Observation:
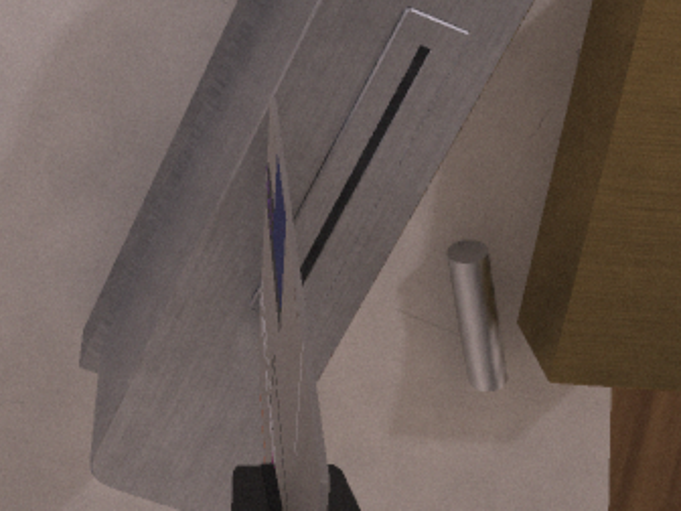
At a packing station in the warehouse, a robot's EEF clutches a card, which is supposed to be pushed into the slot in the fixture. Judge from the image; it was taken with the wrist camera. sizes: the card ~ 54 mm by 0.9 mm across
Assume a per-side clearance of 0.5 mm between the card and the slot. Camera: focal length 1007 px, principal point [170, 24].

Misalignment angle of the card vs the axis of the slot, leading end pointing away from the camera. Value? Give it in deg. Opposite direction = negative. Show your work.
Leading end at [266, 231]
50 mm back along its center line: [284, 430]
If it were straight, that would be at [301, 423]
The difference has a component of 3.7 px away from the camera
At about 6.01 px/mm, that's 3.7 / 6.01 = 0.6 mm
Its back end leans asin(0.6 / 50) = 1° that way, so its leading end points toward the camera
So: -1
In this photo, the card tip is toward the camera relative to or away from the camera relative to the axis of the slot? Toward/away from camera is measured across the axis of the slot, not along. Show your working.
Leading end at [266, 231], slot at [355, 178]
Gap along the axis ≈ 2.2 mm
Pushed straight in, it lands at [265, 225]
Its miss has a component of 22.5 px away from the camera
Scale that way ≈ 4.82 px/mm
Offset = 22.5 / 4.82 = 4.7 mm
So: away
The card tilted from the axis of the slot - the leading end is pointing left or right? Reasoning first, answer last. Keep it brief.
Leading end at [266, 231]
50 mm back along its center line: [284, 430]
If it were straight, that would be at [301, 423]
The difference has a component of 17.9 px left
At about 7.34 px/mm, that's 17.9 / 7.34 = 2.4 mm
Its back end leans asin(2.4 / 50) = 3° that way, so its leading end points right
So: right
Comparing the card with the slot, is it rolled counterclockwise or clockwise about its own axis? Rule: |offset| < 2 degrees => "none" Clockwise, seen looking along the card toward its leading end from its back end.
counterclockwise
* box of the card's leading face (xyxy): [257, 103, 275, 346]
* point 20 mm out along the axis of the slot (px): [377, 236]
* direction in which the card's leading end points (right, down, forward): [0.04, -0.35, 0.94]
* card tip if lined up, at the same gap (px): [357, 184]
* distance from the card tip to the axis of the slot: 18.7 mm
